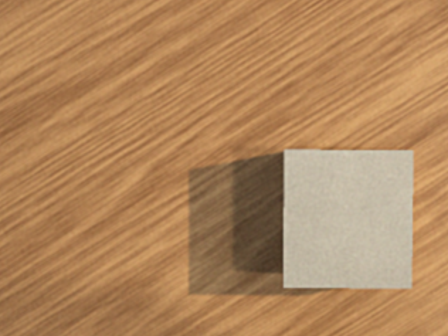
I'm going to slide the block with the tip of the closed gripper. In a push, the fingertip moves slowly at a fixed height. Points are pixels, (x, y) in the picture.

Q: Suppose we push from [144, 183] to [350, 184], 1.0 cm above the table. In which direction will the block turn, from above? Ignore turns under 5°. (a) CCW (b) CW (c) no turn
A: b
